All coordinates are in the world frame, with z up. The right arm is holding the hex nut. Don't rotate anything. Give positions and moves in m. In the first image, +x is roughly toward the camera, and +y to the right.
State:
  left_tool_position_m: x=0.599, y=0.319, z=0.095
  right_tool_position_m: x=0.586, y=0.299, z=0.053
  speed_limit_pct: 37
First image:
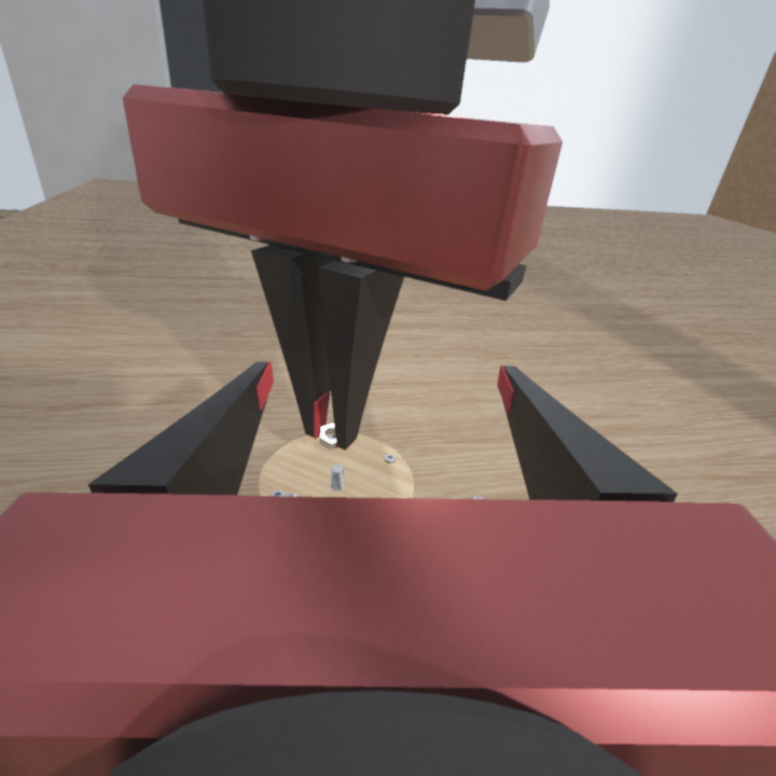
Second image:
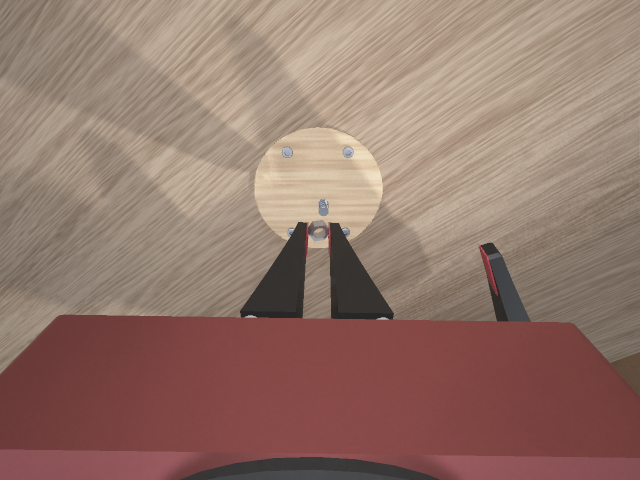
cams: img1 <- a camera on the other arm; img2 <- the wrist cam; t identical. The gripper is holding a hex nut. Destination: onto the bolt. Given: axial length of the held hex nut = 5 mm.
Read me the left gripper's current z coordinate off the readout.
0.095 m
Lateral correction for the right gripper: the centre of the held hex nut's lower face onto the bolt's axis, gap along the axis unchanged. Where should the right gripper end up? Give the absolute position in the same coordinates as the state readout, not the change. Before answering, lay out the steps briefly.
Now at x=0.586, y=0.299, z=0.053
Move by x=0.000, y=0.004, z=0.000
x: 0.586 + 0.000 = 0.586
y: 0.299 + 0.004 = 0.303
z: 0.053 + 0.000 = 0.053
Final answer: x=0.586, y=0.303, z=0.053
